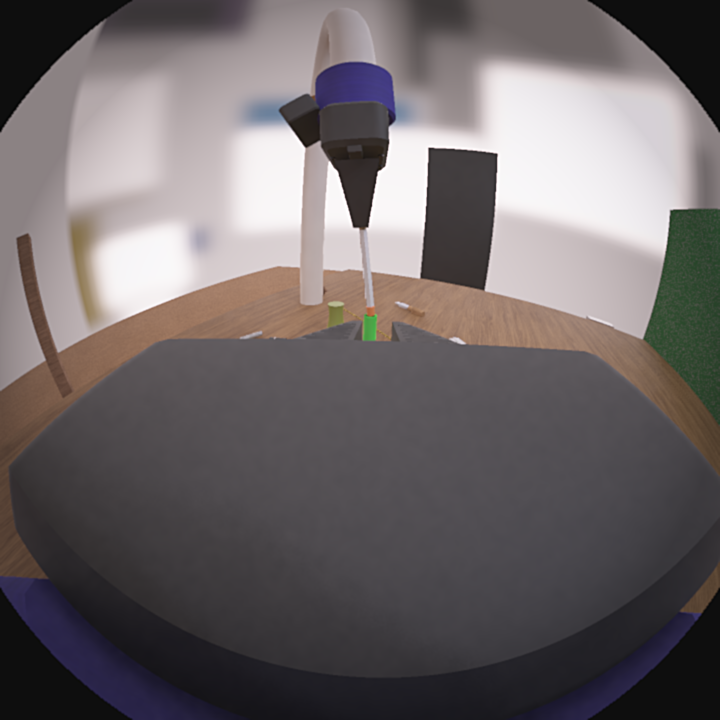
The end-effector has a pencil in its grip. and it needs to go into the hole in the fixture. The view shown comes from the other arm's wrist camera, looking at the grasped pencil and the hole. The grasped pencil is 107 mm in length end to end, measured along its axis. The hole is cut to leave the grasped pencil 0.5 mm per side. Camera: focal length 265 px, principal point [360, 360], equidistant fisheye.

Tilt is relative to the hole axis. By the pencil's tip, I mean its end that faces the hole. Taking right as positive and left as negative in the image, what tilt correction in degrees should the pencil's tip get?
-7.1°
